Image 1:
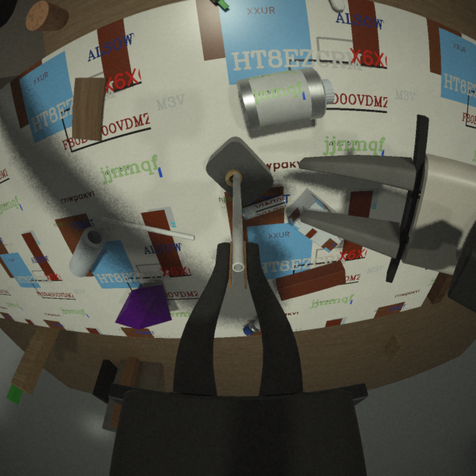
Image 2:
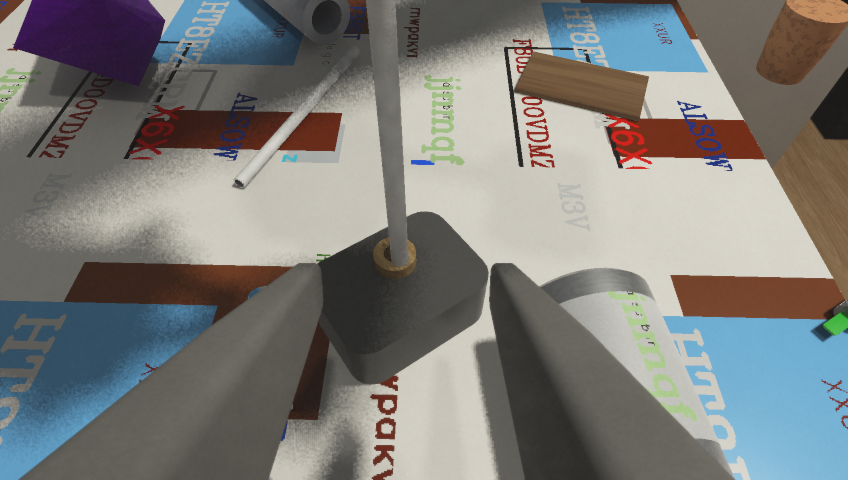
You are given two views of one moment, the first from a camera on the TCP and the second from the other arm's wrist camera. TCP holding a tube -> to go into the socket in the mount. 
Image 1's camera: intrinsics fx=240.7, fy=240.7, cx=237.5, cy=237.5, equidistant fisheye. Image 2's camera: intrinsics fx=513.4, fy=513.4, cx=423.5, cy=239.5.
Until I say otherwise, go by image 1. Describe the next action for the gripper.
Move the tube 2.8 mm left and 2.6 mm away from the camera. Then slide it straight in.
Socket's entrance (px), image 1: (233, 179)
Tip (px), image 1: (236, 176)
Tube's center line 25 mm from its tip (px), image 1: (236, 186)
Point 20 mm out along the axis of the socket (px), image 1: (233, 186)
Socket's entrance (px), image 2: (394, 253)
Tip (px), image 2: (399, 259)
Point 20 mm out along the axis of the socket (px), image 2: (392, 219)
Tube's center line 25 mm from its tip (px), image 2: (396, 217)
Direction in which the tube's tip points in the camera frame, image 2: [0.01, 0.61, 0.79]
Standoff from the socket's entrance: 0.2 mm
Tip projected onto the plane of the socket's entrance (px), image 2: (399, 259)
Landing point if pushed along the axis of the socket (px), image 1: (236, 176)
